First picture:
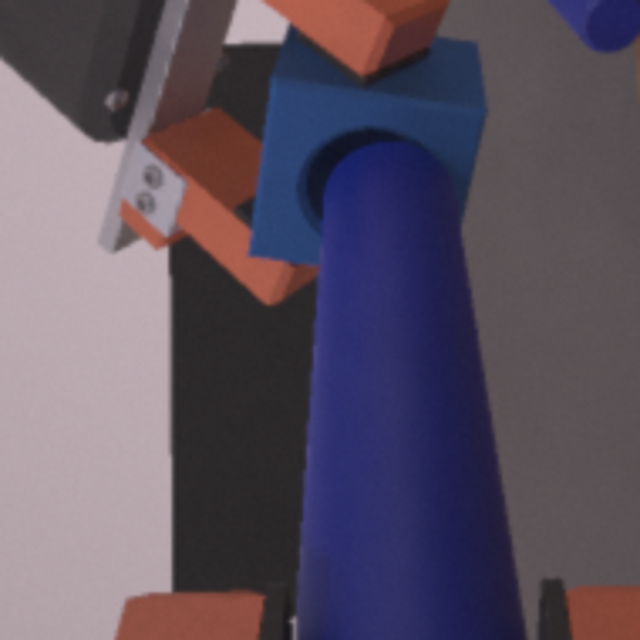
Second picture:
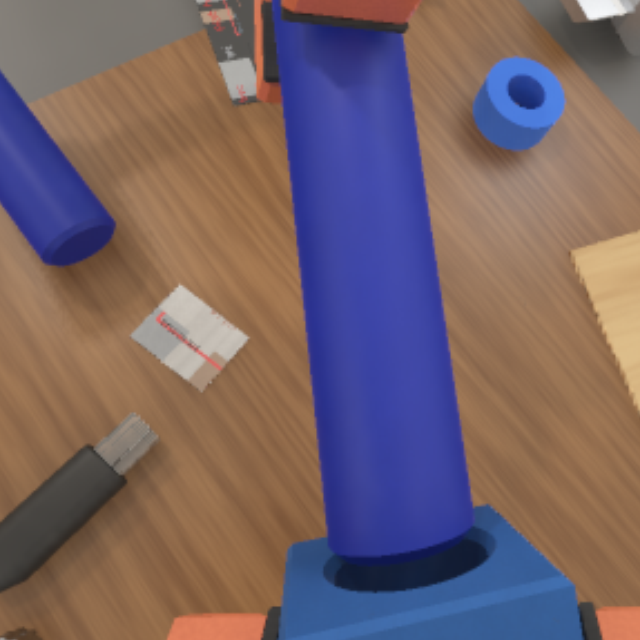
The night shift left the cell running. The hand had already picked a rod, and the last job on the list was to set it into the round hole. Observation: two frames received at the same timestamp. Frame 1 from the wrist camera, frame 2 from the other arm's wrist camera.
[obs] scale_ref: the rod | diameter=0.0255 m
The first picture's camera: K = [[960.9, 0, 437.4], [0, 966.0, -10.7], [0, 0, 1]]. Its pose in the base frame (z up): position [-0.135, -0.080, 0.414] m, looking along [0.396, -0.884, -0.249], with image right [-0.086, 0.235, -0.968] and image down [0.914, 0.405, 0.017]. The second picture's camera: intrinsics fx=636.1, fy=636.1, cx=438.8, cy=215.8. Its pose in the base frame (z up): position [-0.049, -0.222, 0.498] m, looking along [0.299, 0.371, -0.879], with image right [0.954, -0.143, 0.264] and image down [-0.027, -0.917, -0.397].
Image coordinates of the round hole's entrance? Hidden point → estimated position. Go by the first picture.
(370, 191)

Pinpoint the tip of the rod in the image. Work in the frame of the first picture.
(389, 194)

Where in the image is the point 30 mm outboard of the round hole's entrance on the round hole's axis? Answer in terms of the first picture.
(363, 289)

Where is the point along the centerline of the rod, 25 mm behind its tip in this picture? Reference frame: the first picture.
(393, 274)

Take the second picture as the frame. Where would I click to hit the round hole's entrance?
(410, 553)

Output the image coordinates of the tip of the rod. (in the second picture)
(403, 542)

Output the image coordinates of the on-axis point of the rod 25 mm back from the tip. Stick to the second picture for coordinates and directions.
(385, 395)

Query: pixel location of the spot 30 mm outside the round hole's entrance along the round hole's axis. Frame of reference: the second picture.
(389, 371)

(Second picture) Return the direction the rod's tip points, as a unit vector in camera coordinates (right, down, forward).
[0.15, 0.97, -0.20]

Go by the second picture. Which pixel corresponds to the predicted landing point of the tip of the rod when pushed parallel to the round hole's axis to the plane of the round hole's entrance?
(404, 547)

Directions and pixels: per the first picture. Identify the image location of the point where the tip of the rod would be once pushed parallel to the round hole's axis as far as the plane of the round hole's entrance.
(389, 192)

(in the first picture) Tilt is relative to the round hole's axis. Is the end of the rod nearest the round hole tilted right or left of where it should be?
left

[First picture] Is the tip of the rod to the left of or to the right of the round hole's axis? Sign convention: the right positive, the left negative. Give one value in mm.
+3.7

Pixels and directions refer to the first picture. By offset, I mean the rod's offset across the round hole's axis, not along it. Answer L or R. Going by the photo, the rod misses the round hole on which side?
R

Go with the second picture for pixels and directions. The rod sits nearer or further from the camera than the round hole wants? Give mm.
Further, 3.6 mm.

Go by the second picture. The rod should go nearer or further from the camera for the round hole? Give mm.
Nearer, 3.6 mm.
